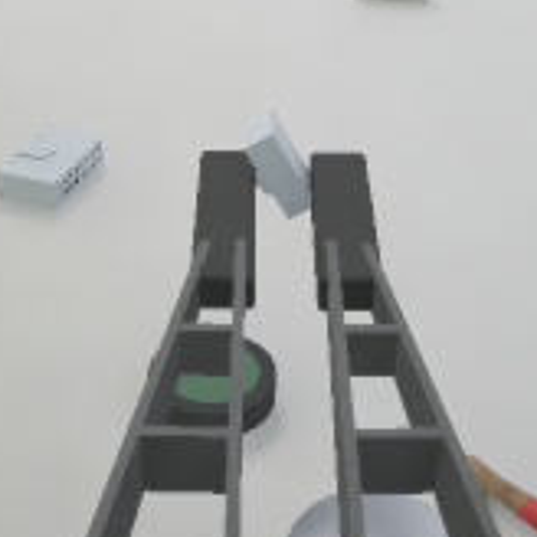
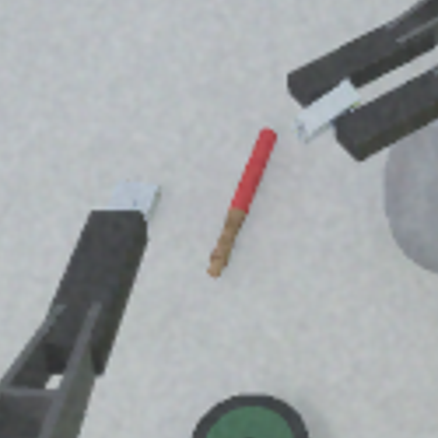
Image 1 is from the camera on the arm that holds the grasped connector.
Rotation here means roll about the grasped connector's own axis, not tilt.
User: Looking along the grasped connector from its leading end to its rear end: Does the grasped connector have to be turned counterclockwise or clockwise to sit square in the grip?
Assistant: Counterclockwise
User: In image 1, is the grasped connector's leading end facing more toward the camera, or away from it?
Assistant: Away
